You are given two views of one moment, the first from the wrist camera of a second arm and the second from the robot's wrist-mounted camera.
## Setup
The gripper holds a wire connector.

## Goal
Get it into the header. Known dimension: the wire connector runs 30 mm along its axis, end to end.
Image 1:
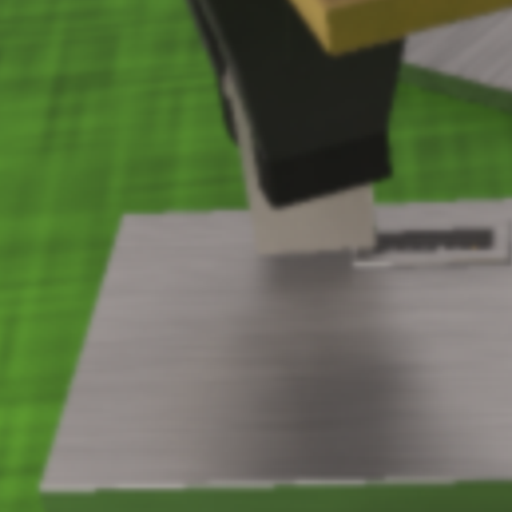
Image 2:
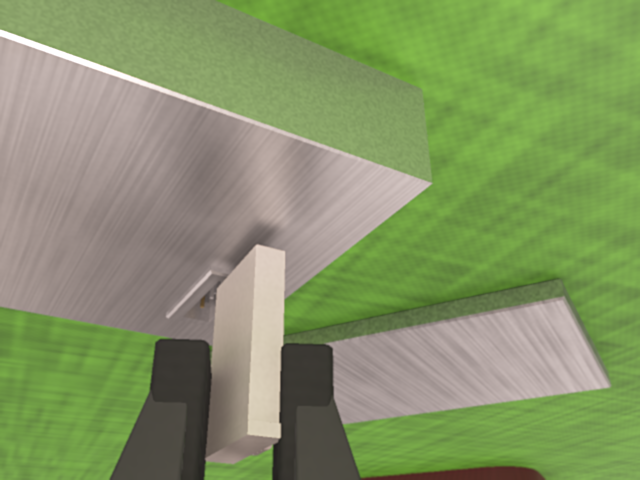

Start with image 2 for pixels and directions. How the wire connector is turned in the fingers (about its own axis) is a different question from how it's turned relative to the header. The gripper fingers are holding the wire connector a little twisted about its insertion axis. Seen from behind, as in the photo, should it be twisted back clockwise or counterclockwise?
Counterclockwise
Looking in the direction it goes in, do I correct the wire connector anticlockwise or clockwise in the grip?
anticlockwise
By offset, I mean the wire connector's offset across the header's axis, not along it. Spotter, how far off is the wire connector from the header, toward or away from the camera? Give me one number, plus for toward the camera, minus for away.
+16.5 mm
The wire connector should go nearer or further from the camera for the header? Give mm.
Further, 16.5 mm.
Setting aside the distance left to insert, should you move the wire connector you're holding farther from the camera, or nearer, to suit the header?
Farther
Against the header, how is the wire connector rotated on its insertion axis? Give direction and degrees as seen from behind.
Anticlockwise 3°
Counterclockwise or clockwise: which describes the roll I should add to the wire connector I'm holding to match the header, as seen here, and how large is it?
Clockwise, 3°.
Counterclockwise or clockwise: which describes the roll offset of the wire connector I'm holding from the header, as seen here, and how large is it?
Counterclockwise, 3°.
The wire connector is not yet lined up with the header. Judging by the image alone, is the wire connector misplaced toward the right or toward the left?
Toward the right
